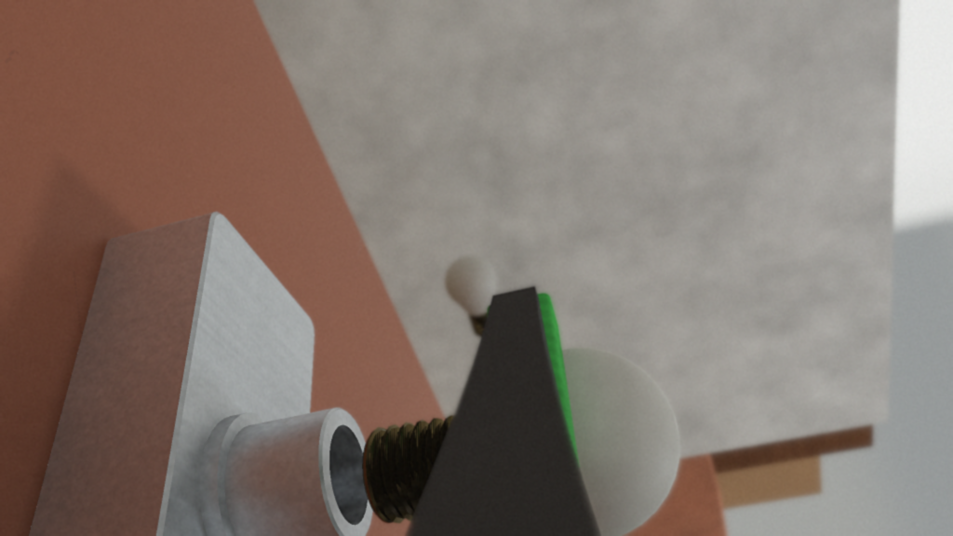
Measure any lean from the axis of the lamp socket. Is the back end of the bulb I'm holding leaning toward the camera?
Yes.

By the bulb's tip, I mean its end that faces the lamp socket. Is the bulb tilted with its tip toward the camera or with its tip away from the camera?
It's tilted 5° with its tip away from the camera.

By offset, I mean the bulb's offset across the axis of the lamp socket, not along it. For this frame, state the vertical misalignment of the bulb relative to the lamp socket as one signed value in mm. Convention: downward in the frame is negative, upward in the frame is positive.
-1 mm

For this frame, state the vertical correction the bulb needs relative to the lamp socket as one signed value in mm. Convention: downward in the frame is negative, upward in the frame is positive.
+1 mm

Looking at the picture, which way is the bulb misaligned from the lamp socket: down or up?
Down

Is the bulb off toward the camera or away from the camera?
toward the camera

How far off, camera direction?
4 mm too close to the camera.

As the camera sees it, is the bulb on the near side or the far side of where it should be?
the near side
